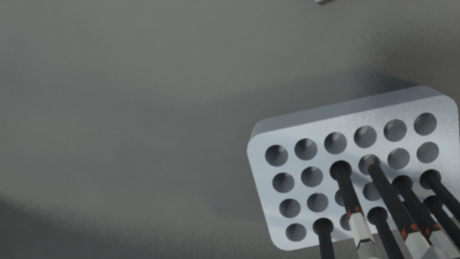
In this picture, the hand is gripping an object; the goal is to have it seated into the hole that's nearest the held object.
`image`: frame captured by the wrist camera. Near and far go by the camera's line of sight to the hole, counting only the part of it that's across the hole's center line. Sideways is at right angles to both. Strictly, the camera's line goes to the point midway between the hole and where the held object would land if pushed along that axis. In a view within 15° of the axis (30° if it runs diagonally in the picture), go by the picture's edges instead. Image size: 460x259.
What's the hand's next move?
It's lined up and straight, so slide it straight in.
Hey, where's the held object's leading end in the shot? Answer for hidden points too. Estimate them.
[370, 162]
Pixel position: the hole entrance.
[369, 164]
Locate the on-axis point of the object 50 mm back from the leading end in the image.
[392, 201]
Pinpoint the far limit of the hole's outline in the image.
[374, 173]
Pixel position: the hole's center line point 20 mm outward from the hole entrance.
[377, 178]
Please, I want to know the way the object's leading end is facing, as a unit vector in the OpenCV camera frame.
[-0.05, -0.38, 0.92]
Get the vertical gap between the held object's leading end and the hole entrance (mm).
1 mm
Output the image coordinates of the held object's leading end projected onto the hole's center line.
[369, 165]
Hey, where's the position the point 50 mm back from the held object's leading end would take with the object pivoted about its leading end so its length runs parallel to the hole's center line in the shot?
[392, 201]
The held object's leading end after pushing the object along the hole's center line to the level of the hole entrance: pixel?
[369, 161]
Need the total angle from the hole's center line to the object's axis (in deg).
0 degrees
